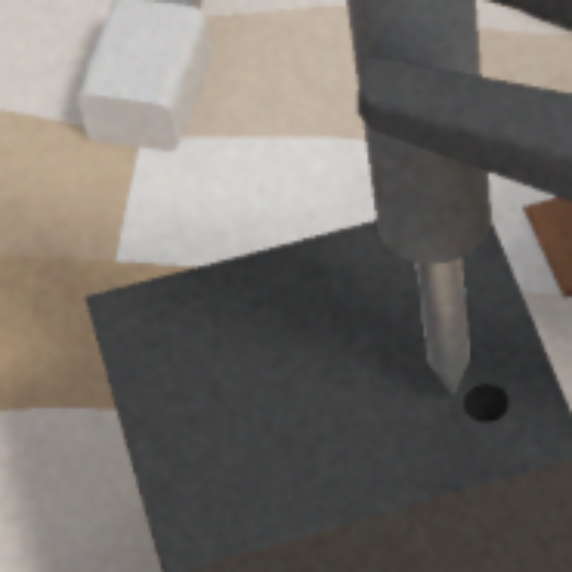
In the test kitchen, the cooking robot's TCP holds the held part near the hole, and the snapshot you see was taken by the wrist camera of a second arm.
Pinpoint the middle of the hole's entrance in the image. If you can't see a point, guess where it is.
(486, 403)
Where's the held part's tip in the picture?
(452, 391)
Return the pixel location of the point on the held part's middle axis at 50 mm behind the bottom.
(421, 92)
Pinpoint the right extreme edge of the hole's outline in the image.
(509, 401)
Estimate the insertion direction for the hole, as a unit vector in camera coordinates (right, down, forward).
[-0.04, 0.56, 0.83]
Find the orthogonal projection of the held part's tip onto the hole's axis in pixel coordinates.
(485, 395)
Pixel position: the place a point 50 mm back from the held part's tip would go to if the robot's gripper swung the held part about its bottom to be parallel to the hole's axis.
(432, 94)
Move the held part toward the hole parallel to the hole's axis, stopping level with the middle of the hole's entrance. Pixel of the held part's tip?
(453, 399)
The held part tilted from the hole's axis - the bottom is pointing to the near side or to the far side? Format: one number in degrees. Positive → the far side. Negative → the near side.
0
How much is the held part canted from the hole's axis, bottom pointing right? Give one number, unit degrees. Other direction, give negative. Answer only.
1
